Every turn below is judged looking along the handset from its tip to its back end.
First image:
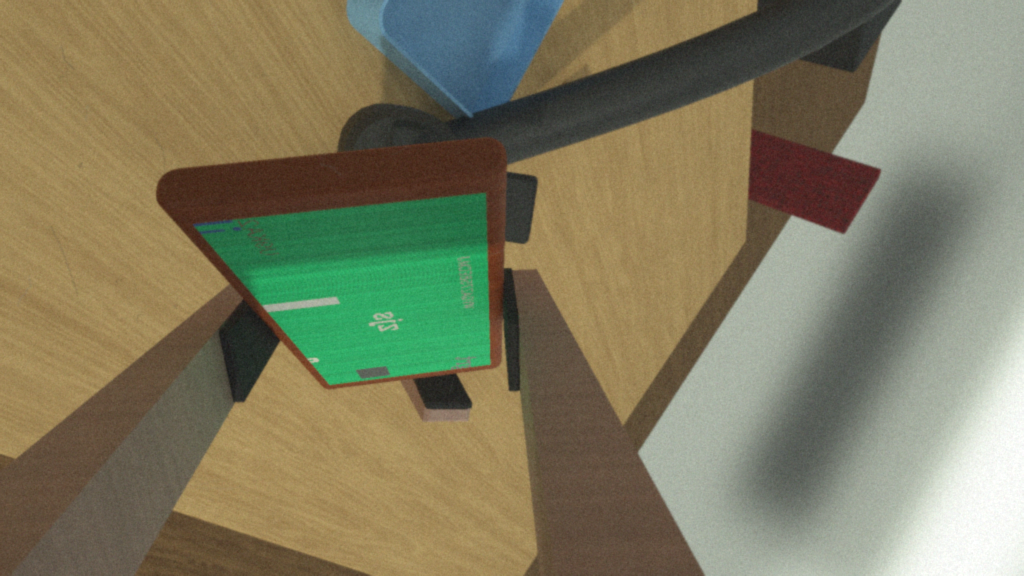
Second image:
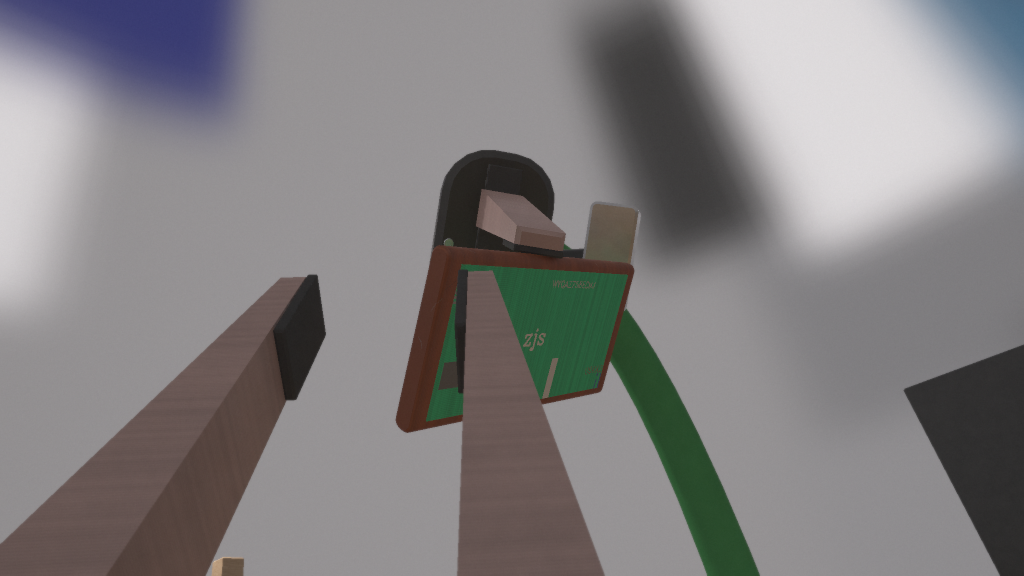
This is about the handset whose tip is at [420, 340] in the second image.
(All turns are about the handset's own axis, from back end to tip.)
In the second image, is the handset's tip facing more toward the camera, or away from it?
Toward
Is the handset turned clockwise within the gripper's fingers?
Yes
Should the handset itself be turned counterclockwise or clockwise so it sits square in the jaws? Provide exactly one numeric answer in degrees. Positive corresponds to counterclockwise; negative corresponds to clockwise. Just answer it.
5
